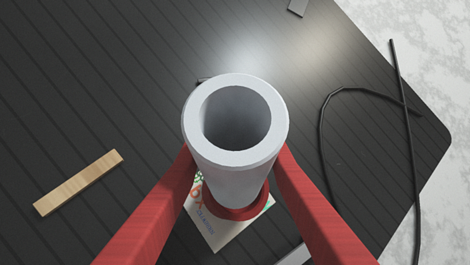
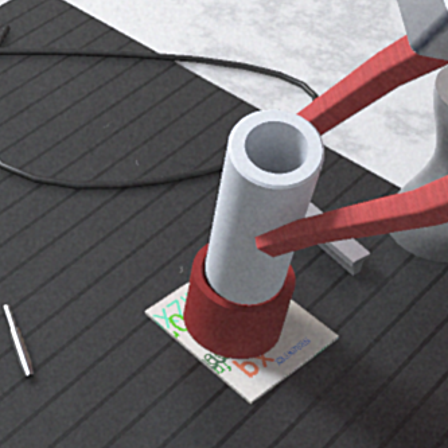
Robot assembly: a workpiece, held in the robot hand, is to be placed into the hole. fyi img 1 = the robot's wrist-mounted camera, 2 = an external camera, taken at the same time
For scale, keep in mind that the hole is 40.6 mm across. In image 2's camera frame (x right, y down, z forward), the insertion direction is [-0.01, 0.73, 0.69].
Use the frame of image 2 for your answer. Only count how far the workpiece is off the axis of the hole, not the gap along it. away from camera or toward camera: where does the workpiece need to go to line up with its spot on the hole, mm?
away from camera, 8.4 mm

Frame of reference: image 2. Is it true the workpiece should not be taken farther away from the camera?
No

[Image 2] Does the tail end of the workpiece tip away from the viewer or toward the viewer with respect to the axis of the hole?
toward
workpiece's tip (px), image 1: [234, 182]
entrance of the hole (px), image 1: [239, 187]
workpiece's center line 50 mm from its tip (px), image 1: [234, 165]
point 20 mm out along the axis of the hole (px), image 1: [247, 185]
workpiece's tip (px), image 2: [245, 268]
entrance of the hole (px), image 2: [243, 273]
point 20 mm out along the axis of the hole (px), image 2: [250, 247]
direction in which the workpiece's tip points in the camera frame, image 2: [0.09, 0.51, 0.86]
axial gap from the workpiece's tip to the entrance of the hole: 12.7 mm
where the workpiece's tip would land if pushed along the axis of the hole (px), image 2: [241, 285]
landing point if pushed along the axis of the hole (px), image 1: [230, 184]

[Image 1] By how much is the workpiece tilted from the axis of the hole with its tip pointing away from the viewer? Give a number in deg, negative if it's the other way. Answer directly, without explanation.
13

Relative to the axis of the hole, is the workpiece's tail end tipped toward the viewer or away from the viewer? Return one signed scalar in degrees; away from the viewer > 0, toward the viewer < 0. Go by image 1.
-13

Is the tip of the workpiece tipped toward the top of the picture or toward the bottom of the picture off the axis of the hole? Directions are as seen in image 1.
down
